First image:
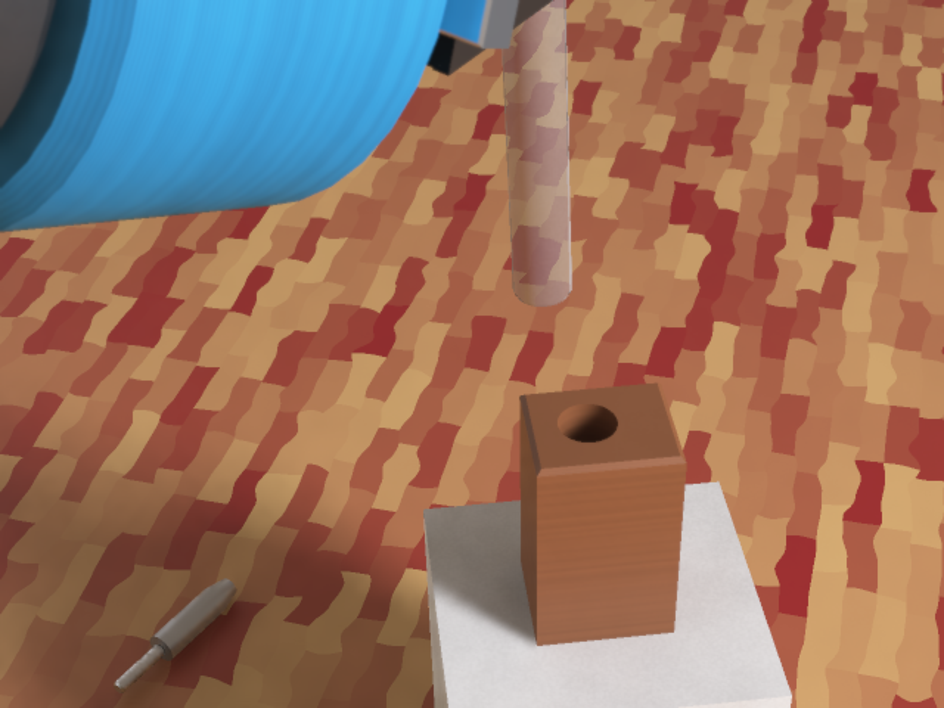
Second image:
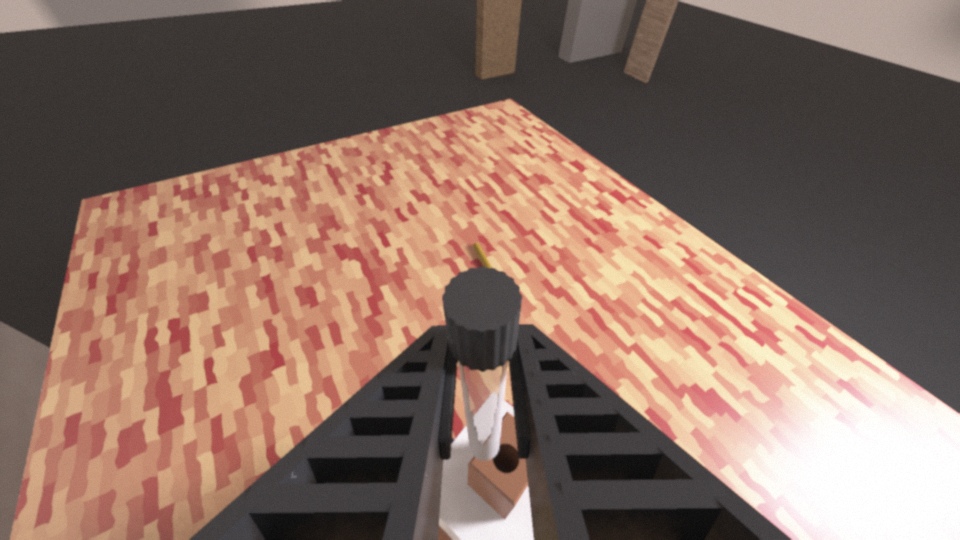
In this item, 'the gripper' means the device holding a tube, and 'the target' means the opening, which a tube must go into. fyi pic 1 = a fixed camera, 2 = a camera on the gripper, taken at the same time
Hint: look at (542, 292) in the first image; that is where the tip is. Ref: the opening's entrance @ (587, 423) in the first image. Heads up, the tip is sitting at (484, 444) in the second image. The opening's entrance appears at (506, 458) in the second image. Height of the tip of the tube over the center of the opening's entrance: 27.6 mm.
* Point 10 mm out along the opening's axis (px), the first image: (588, 383)
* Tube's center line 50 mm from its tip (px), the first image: (534, 52)
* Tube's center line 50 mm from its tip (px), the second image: (483, 392)
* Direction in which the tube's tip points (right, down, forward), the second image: [0.01, 0.66, 0.75]
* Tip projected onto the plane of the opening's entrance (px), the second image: (481, 462)
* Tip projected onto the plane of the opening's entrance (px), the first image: (542, 403)

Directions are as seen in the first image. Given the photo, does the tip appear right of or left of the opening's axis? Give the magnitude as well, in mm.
Left, 9.1 mm

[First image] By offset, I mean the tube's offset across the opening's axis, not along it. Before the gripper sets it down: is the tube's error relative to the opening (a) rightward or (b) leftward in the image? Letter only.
b

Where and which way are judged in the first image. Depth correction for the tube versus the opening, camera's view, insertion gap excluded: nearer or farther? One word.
nearer

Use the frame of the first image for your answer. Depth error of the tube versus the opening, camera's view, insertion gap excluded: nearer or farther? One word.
farther

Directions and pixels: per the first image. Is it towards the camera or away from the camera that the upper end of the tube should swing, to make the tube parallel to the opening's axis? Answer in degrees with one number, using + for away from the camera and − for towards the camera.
-2

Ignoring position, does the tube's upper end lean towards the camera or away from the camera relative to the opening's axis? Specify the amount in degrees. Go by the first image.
Away, 2°

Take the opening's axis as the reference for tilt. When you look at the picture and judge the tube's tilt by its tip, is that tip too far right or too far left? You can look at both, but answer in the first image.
The tip is too far right.

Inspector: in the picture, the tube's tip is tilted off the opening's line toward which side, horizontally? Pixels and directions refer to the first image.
Right

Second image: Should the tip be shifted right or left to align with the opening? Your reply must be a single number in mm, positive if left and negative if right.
-10.7

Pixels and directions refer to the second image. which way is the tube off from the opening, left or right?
left

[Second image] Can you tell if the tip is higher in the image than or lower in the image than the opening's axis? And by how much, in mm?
Lower, 1.8 mm
